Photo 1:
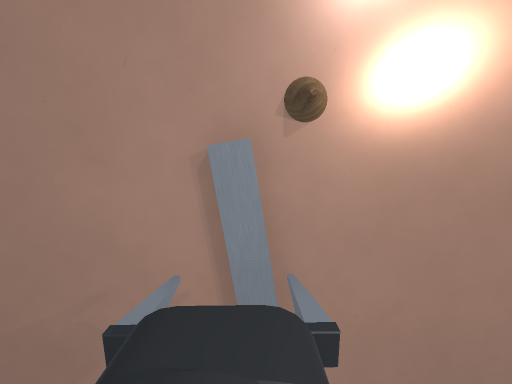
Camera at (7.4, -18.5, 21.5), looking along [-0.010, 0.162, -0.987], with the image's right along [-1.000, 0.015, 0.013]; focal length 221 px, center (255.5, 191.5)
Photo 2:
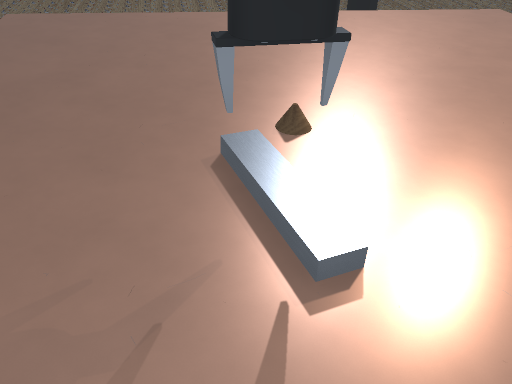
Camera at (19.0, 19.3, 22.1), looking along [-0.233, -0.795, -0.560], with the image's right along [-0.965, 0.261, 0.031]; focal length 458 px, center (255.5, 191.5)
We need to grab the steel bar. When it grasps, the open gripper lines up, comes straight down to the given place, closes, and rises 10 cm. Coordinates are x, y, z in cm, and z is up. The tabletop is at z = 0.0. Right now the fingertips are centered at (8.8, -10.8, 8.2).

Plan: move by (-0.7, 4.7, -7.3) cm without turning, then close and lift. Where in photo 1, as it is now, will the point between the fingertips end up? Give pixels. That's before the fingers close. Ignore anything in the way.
(248, 281)

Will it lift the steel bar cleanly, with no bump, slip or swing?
No.
